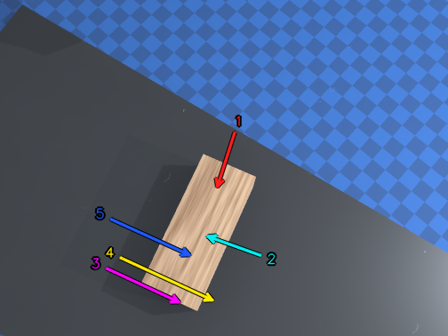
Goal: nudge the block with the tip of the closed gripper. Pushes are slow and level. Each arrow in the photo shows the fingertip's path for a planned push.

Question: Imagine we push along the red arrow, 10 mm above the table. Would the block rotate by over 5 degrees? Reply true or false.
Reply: false

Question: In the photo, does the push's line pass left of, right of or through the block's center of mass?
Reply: Through it

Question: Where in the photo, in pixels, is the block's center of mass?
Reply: (200, 232)

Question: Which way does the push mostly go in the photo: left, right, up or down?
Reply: down
